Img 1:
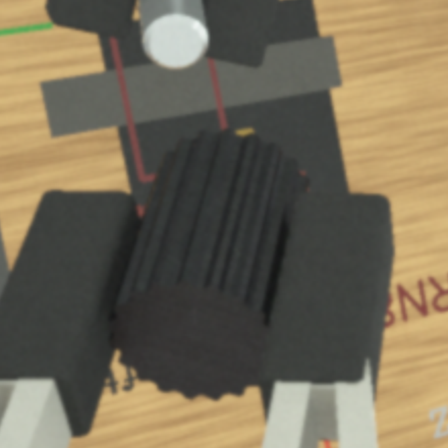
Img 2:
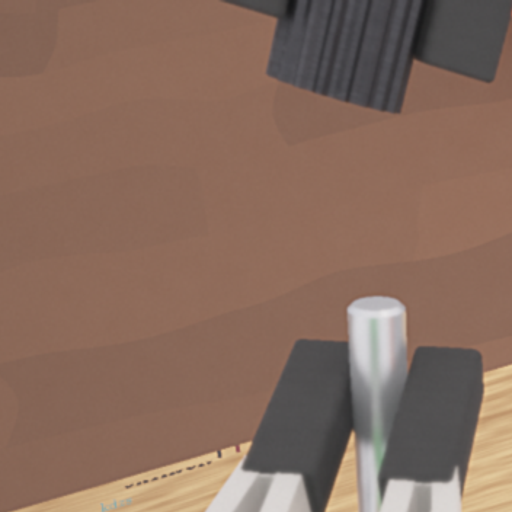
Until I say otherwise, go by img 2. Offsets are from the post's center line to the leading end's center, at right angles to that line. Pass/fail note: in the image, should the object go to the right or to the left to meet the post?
To the right
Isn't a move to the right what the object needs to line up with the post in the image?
Yes
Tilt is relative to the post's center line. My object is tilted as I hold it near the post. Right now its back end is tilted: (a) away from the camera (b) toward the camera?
a
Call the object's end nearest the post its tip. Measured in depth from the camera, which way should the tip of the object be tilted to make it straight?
Away from the camera
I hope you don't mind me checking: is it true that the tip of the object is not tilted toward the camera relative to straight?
No
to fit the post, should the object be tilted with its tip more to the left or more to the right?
right
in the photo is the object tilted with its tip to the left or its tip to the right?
left
